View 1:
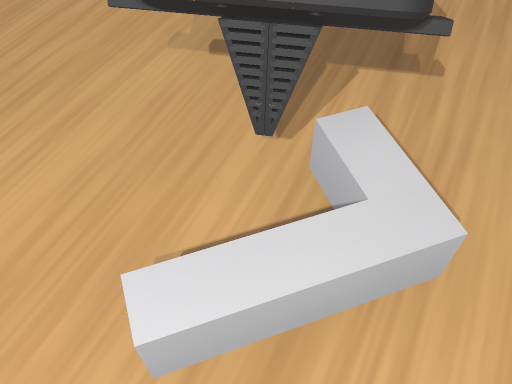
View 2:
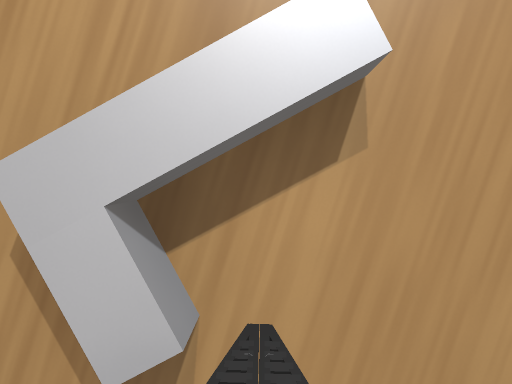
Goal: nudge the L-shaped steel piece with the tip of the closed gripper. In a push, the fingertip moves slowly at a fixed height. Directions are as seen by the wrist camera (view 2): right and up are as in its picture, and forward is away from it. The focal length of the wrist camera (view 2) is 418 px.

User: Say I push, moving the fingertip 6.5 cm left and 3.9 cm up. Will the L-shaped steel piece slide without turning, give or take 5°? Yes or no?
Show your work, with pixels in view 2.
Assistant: The push goes from (259, 335) to (47, 208).
In view 2, it goes mostly left.
The center of mass is at (173, 166).
The push's line passes below the center of mass.
Pushing left, below the center of mass, turns it clockwise.
Answer: No

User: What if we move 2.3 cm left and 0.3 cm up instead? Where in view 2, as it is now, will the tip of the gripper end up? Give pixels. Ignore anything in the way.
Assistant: (185, 327)

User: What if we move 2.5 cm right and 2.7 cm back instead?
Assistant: (361, 374)
